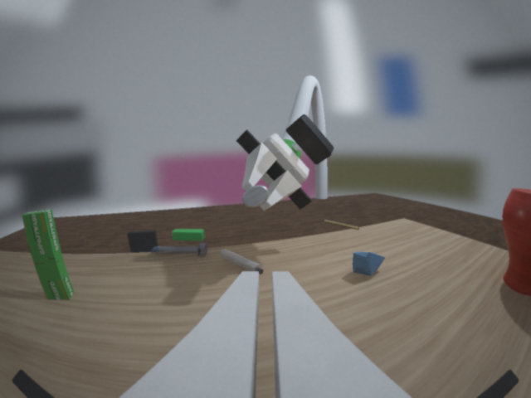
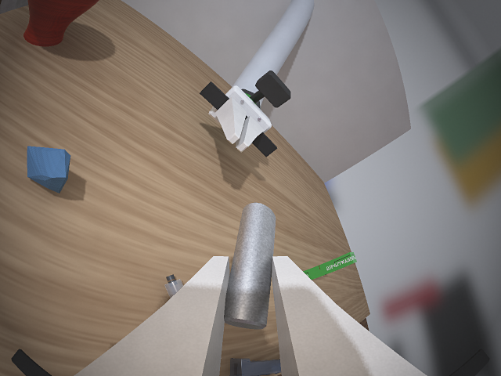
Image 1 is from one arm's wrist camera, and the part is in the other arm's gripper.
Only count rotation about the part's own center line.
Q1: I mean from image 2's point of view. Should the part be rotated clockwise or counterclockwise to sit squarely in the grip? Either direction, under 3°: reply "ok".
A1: Clockwise
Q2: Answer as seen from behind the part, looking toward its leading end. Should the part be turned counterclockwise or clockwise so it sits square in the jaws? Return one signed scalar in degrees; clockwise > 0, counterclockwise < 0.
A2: 15
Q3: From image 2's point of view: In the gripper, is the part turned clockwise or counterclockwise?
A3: Counterclockwise
